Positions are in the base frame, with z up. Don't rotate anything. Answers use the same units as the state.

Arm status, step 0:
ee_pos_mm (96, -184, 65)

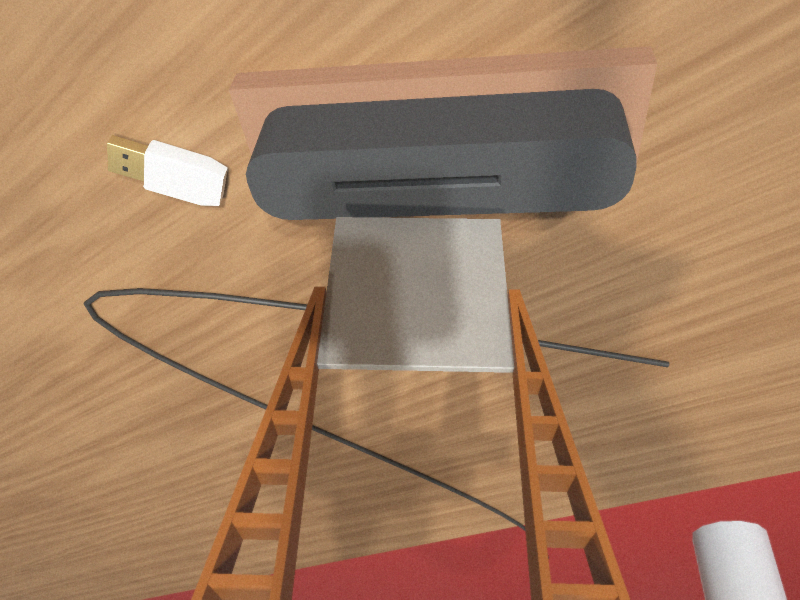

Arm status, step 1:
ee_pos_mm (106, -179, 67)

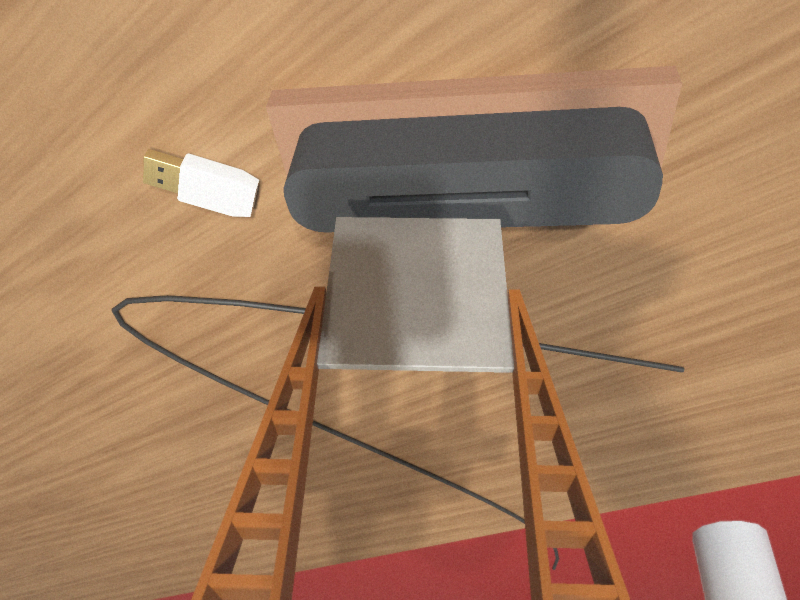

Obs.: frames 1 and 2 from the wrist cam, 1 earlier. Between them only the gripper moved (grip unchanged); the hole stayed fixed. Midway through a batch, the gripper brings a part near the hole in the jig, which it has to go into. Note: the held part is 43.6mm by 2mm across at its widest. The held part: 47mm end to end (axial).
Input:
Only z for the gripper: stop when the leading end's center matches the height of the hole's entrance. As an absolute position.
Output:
(106, -179, 57)
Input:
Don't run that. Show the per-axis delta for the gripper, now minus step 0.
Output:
(10, 5, 2)
